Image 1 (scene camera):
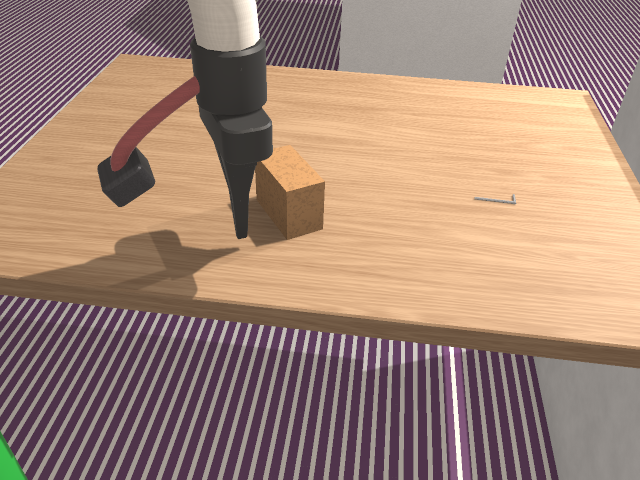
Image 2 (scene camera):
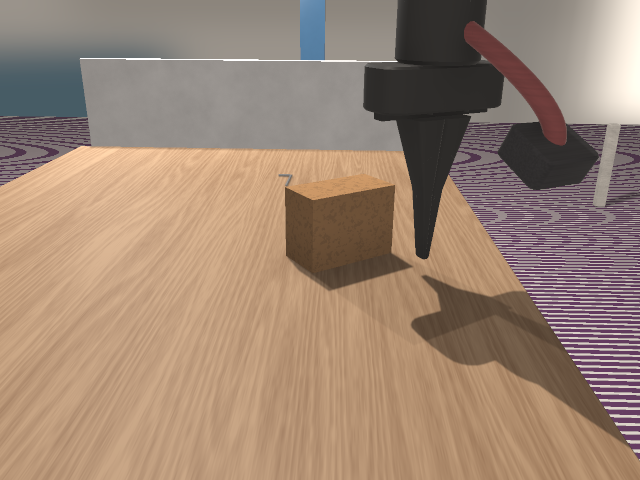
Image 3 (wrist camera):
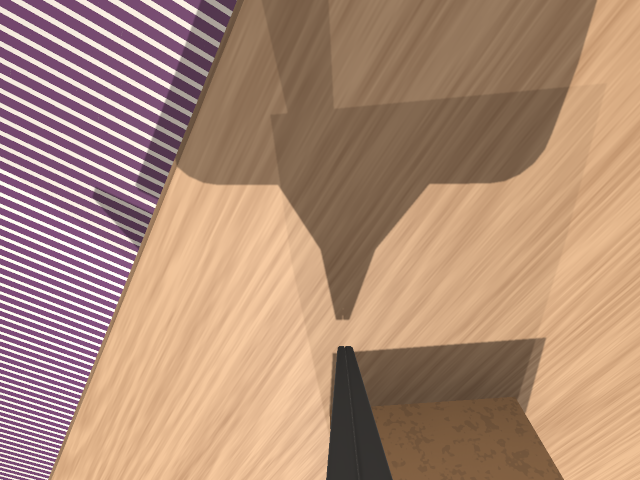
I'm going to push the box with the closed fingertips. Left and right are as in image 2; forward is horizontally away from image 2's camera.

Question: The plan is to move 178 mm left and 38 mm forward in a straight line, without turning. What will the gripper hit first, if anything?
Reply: The box
